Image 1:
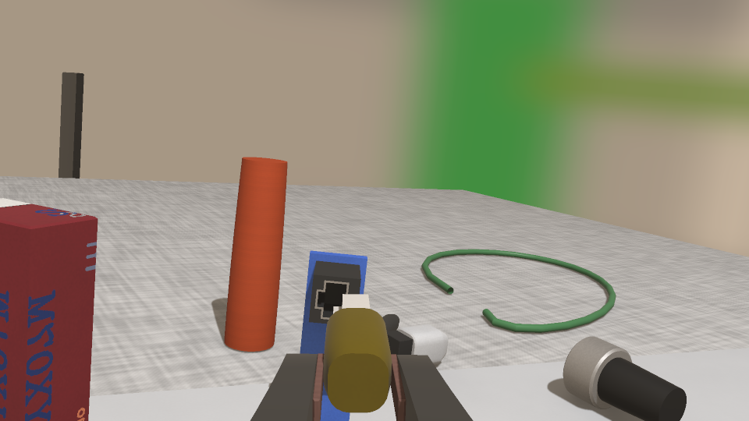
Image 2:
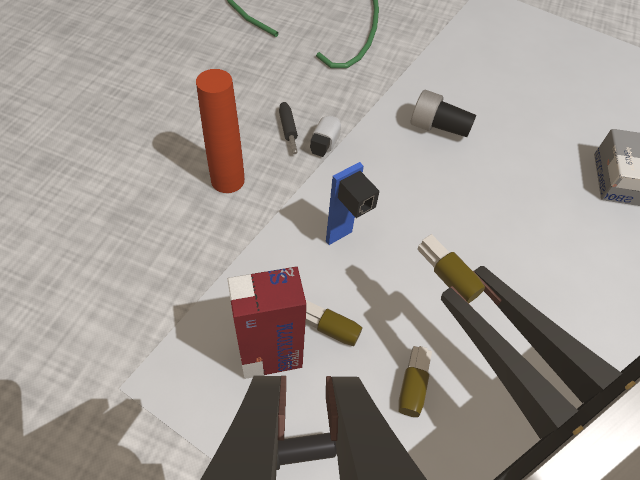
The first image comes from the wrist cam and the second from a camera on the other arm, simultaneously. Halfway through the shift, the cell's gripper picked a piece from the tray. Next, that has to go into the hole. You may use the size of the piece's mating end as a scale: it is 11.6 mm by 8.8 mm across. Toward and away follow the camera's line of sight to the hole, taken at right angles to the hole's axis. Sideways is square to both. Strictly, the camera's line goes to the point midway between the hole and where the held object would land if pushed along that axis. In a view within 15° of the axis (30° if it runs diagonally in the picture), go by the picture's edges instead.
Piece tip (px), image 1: (354,315)
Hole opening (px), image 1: (334,300)
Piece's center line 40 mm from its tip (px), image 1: (358,382)
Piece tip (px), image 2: (425,242)
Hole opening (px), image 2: (367,204)
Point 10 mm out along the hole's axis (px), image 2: (378,216)
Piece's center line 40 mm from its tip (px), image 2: (475,295)
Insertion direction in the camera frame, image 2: [-0.57, -0.70, 0.43]
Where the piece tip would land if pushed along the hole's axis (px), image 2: (376,190)
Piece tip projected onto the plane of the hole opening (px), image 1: (352,272)

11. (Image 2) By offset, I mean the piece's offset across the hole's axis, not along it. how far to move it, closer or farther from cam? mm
farther, 6.2 mm

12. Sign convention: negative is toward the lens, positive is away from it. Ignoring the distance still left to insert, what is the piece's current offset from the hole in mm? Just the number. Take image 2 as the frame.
-6.2

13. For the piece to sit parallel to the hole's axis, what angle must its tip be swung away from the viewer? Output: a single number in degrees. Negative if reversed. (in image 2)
0

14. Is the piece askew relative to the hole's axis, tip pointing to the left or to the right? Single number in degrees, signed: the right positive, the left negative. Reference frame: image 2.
0

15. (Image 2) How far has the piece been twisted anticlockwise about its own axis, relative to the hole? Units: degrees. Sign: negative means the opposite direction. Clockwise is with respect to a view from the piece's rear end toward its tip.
5

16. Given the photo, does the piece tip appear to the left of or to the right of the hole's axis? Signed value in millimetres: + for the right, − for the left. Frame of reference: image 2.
9.4

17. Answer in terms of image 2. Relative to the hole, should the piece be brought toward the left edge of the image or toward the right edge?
It should be brought toward the left edge.
